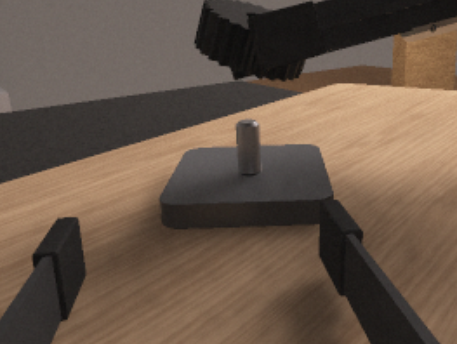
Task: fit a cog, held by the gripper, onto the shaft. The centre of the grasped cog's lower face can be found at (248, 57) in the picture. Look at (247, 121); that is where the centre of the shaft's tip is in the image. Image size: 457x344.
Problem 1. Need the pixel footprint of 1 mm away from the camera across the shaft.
0.4

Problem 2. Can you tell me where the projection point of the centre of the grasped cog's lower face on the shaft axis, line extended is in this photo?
(243, 57)

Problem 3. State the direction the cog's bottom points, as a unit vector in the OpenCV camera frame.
[-0.29, 0.83, 0.48]

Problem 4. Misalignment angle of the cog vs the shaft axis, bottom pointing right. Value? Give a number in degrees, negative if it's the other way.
-18

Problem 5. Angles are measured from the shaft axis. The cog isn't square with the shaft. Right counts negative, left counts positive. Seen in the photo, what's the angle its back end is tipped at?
-18°

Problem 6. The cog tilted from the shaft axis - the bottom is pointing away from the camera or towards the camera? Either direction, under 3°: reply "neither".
away

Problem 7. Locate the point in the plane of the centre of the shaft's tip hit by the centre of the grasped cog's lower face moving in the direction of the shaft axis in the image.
(251, 121)

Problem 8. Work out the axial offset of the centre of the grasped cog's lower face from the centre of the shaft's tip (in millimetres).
36

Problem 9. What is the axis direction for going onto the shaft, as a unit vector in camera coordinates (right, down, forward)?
[0.04, 0.94, 0.33]

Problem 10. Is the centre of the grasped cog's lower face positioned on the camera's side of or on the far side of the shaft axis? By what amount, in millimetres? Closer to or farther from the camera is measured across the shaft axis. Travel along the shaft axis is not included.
Can't tell exactly from this view: somewhere between 14 mm to the camera's side and 5 mm to the far side. I'd look again from closer, or from another side.

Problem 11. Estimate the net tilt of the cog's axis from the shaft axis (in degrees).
22
